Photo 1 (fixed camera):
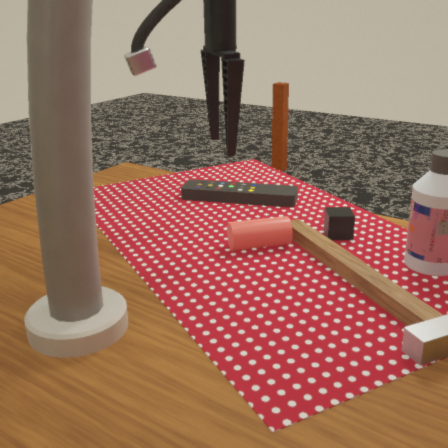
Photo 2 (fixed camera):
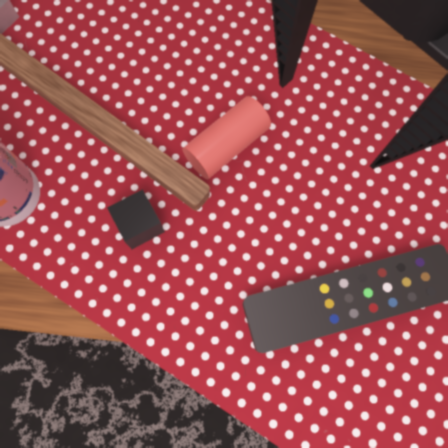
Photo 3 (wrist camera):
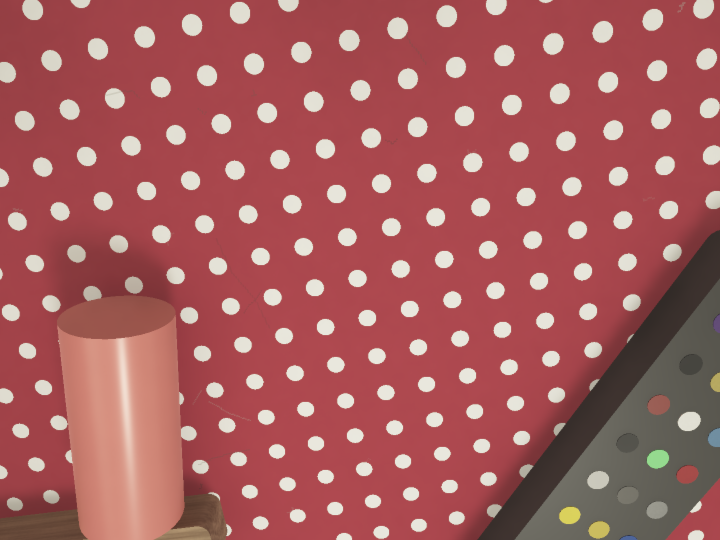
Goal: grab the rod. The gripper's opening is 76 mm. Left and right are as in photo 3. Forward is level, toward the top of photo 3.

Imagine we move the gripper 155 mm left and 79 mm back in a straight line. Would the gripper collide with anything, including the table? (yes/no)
no
